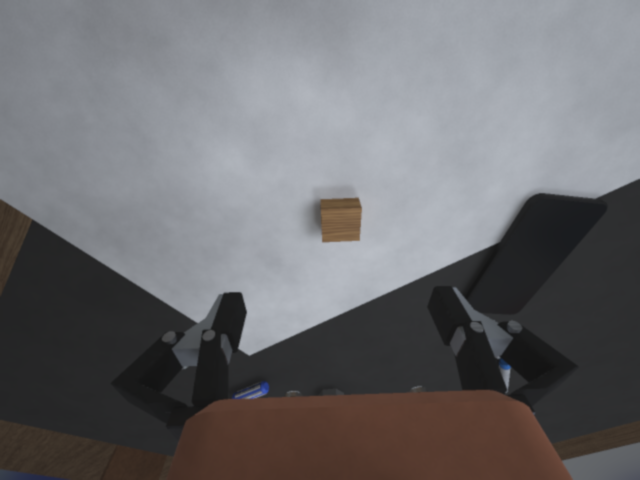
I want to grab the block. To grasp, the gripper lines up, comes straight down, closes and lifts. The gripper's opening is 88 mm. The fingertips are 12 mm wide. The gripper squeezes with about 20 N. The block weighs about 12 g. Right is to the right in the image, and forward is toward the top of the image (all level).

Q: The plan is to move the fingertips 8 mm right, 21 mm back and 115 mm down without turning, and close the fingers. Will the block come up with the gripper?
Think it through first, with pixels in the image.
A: Open fingertips: (284, 215) and (384, 213)
Their height above the table: 7 mm
Way in: clear.
The fingers overlap it by 11 mm from their tips.
Width at the pads: 33 mm
Once gripped, the pads press on it head-on.
Weight: about 12 g
Center of mass: (340, 220), 5 mm horizontally from the middle of where it's gripped
The pads can hold that.
Answer: Yes
